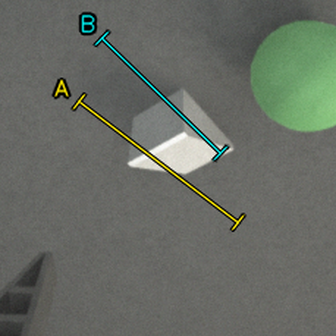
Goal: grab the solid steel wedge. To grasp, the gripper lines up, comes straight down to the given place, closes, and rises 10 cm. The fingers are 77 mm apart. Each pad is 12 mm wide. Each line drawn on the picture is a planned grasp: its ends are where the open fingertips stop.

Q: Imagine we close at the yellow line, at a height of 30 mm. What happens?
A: The fingers miss it, and close on air.
